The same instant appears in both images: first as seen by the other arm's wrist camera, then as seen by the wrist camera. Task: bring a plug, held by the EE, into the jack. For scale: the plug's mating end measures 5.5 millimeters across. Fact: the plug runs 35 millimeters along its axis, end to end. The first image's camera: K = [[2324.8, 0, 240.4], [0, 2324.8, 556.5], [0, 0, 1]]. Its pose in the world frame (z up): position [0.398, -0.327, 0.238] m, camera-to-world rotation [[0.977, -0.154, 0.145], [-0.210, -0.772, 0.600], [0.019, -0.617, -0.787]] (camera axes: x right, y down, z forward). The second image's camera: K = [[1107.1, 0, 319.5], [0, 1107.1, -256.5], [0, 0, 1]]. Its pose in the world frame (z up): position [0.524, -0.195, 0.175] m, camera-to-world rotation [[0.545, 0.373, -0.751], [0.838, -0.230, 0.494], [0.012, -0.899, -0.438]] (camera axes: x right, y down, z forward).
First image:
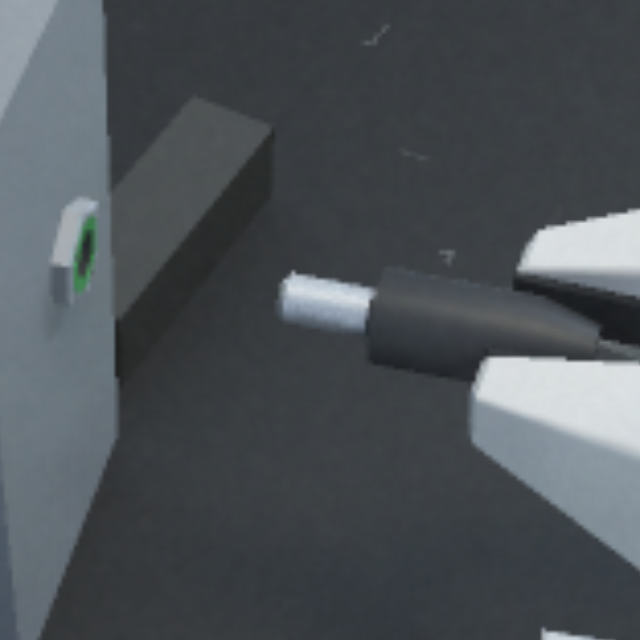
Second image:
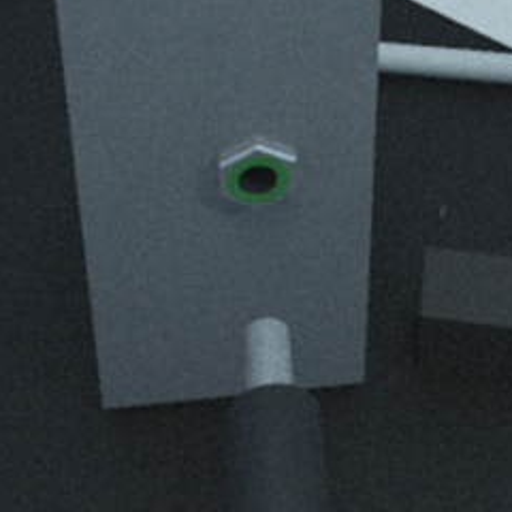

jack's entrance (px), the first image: (85, 254)
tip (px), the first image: (281, 296)
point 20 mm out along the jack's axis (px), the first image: (256, 288)
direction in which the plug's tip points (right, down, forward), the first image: [-0.97, -0.20, 0.15]
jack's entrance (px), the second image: (258, 179)
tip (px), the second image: (265, 327)
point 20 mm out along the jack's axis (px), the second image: (268, 305)
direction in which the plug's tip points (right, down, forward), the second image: [-0.11, -0.42, 0.90]
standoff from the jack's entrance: 23 mm
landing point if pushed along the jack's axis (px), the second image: (254, 180)
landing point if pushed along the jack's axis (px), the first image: (84, 257)
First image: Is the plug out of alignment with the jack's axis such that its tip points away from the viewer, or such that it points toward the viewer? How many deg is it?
away, 1°
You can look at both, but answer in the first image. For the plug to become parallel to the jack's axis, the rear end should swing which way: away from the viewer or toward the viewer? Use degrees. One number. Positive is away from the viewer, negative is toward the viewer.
1
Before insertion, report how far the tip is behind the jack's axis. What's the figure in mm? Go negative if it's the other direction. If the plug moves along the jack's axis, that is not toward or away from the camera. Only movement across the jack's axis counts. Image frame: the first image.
0
